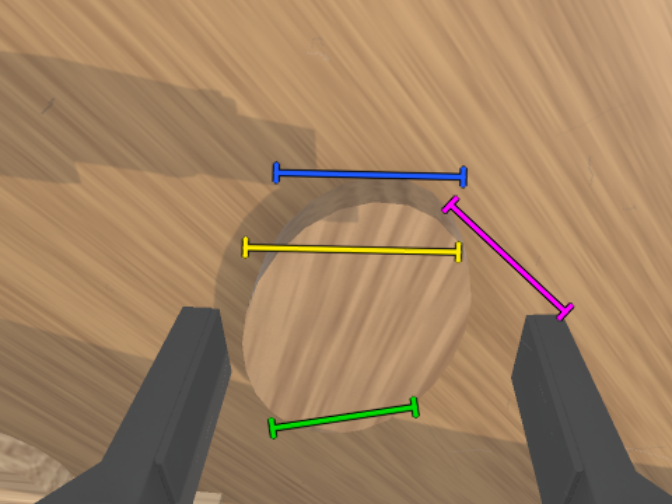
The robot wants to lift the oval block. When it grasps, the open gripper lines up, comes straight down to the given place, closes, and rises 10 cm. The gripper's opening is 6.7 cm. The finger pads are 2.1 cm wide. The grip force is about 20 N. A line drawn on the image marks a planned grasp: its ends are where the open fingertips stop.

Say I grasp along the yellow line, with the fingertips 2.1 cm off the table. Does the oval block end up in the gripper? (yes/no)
no
